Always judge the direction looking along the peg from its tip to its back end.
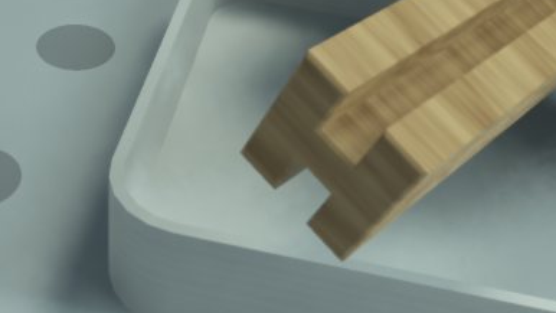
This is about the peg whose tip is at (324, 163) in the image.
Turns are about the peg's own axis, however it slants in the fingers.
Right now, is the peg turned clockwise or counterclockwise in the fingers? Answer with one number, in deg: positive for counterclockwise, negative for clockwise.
-19
